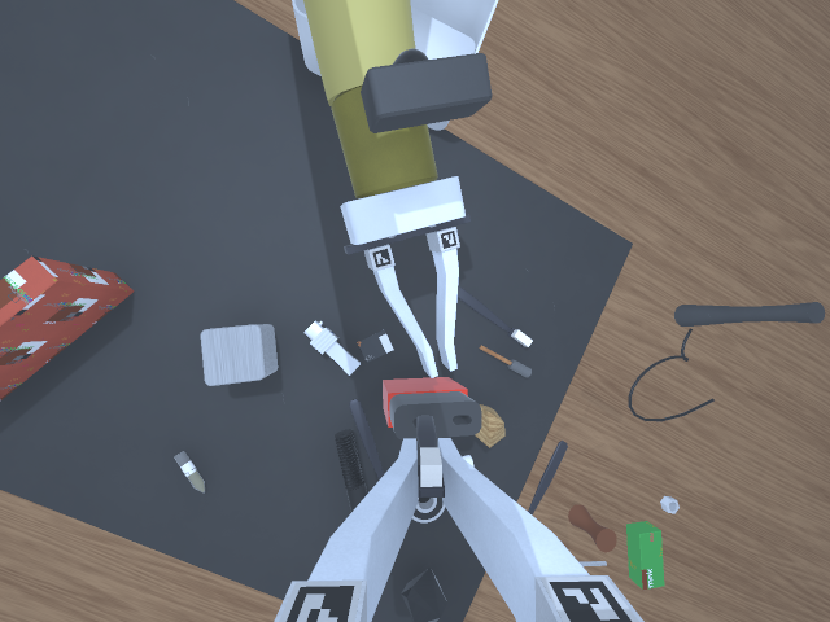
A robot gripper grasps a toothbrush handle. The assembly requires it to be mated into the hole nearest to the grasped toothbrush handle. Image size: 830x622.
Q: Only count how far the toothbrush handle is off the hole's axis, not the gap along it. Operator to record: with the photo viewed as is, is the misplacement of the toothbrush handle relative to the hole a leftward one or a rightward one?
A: Rightward
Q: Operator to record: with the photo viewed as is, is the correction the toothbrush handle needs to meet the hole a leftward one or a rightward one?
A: Leftward
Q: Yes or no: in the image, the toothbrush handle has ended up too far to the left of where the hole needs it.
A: No
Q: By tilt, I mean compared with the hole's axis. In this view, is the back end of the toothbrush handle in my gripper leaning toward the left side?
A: Yes
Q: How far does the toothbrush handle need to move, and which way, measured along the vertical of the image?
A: 4 mm toward the bottom
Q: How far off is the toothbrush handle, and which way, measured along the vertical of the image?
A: 4 mm toward the top
